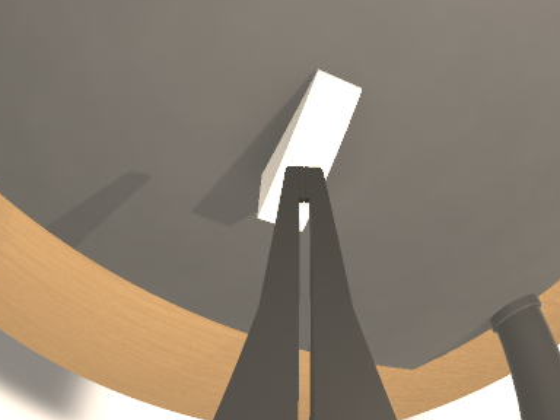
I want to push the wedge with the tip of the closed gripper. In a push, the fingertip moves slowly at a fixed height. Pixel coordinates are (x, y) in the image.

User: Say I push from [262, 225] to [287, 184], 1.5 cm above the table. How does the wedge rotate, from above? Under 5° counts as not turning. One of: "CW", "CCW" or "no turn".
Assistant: no turn
